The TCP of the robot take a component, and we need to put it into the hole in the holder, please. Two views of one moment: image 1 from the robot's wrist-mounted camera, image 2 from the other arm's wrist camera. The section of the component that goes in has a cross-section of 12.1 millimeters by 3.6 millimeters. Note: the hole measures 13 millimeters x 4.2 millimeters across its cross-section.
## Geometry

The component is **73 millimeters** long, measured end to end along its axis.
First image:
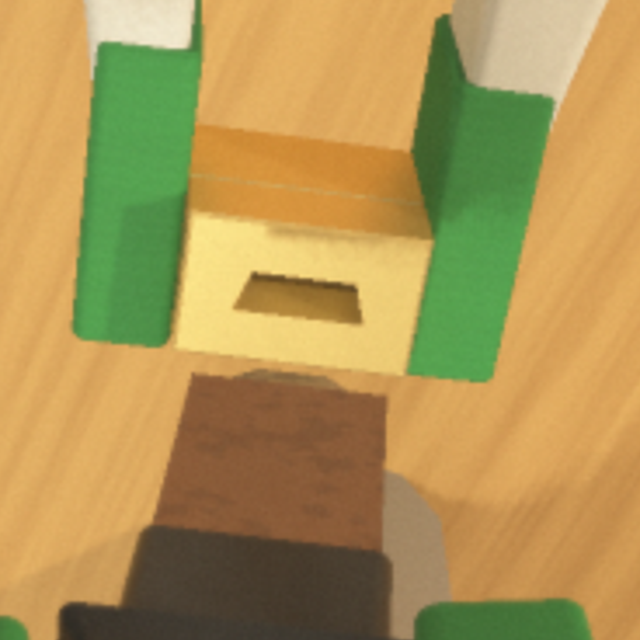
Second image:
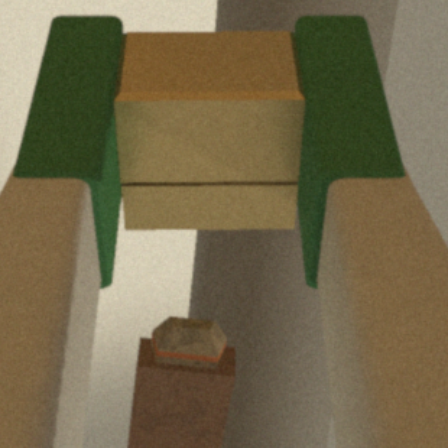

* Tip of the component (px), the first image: [291, 384]
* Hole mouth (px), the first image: [301, 298]
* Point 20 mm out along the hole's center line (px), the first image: [313, 395]
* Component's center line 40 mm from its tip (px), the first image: [259, 595]
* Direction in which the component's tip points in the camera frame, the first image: [0.06, -0.51, 0.86]
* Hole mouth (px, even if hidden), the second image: [209, 193]
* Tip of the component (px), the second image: [192, 323]
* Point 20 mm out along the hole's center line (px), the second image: [209, 284]
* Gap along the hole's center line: 25.3 mm
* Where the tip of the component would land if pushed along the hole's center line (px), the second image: [189, 211]
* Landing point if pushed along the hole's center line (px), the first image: [278, 261]
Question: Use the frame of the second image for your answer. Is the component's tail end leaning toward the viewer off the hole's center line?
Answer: Yes
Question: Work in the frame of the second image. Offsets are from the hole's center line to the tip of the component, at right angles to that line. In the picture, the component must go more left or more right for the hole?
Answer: More right
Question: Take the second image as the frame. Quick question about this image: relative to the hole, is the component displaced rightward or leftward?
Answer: It's displaced leftward.
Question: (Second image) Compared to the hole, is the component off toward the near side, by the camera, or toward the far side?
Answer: Toward the near side, 3.4 mm.
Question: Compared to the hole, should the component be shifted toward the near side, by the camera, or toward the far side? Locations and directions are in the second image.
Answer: Toward the far side, 3.4 mm.
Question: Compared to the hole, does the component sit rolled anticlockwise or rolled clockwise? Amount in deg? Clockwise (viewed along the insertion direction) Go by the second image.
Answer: Anticlockwise, 2.9 degrees
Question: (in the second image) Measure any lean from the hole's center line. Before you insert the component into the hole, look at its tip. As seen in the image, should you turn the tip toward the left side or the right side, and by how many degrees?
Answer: The left side, 6.8 degrees
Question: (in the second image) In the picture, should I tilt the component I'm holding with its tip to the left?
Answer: Yes
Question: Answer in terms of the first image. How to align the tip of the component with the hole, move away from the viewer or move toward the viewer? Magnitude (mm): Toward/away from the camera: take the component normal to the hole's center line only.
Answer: Away, 4.0 mm
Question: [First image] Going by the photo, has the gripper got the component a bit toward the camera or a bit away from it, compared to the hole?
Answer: A bit toward the camera, 4.0 mm.
